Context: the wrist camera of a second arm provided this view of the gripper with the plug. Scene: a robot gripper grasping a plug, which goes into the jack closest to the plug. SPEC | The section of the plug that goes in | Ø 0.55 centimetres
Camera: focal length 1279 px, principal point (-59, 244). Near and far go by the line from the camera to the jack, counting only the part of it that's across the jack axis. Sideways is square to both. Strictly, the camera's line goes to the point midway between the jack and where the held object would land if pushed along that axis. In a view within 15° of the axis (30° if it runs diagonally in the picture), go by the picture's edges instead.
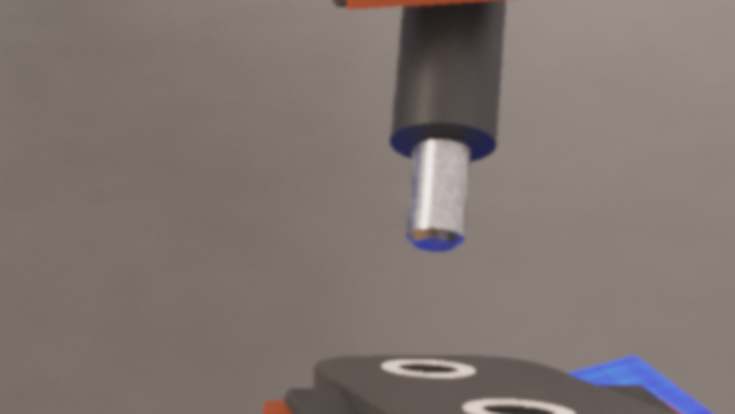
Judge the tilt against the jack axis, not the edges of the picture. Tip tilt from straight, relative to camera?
25° toward the camera.

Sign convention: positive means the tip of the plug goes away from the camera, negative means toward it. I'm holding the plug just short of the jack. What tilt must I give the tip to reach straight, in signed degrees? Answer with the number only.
25

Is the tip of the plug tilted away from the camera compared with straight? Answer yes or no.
no

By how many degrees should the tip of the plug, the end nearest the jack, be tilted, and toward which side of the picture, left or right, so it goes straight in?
3° to the right

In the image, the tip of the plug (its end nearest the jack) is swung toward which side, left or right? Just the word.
left

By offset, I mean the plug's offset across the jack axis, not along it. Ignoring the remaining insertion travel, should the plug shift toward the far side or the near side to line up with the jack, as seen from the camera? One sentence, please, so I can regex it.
It should shift toward the far side.

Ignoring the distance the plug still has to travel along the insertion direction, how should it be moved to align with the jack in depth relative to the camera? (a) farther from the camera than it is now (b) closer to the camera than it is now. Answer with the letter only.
a

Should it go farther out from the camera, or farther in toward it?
Farther out from the camera, 4.0 mm.
